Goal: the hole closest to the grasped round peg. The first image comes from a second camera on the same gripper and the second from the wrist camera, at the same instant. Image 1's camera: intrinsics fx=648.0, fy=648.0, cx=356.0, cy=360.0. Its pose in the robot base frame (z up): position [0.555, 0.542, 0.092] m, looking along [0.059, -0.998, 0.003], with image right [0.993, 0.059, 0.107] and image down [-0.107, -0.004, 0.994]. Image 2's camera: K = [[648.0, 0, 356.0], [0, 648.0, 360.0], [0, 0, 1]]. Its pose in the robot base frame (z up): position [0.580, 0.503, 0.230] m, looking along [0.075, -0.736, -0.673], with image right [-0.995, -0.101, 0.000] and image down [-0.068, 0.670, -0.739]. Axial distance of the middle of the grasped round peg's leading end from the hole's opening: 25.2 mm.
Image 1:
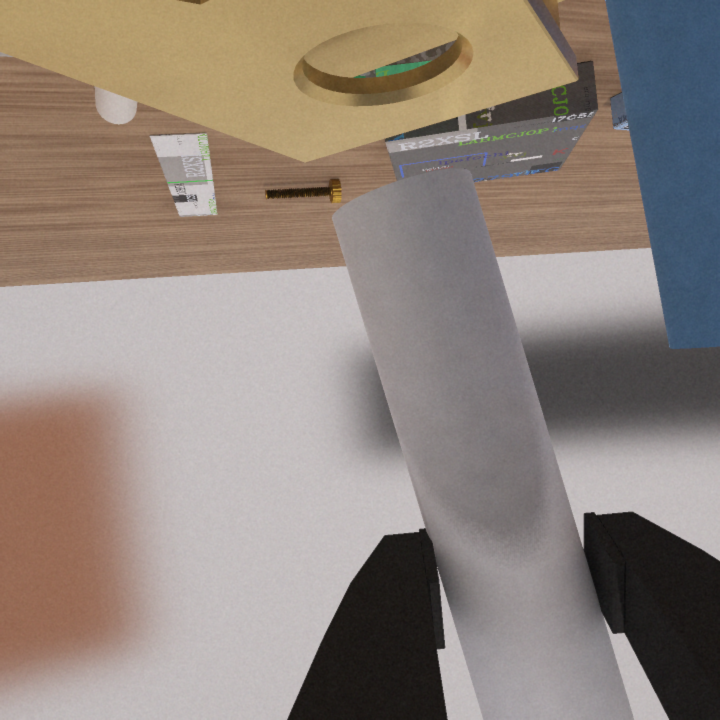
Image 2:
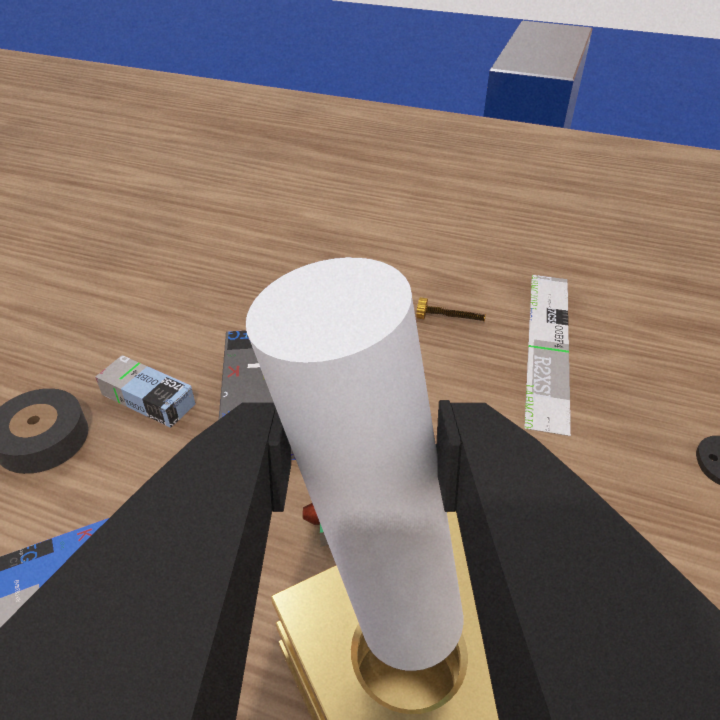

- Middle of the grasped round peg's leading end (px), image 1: [400, 197]
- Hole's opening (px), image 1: [382, 70]
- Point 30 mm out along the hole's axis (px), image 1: [399, 225]
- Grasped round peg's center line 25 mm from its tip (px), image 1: [439, 324]
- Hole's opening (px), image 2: [409, 651]
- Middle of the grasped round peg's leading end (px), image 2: [412, 618]
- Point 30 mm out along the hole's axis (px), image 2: [415, 601]
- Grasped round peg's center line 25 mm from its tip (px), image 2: [398, 569]
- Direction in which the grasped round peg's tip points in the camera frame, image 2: [0.18, 0.74, 0.65]
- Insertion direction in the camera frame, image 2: [0.00, 0.74, 0.67]
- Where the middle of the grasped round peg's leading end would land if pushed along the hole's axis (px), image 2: [407, 659]
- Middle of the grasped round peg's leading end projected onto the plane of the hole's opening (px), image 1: [386, 64]
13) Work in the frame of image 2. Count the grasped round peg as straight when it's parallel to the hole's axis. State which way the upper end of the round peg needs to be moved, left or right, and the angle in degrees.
Right, 11 degrees
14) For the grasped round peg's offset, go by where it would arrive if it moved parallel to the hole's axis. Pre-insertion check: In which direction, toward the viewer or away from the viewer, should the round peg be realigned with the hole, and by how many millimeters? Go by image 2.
Away from the viewer, 2.4 mm
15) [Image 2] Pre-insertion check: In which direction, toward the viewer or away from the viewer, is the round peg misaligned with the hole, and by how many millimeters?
Toward the viewer, 2.4 mm
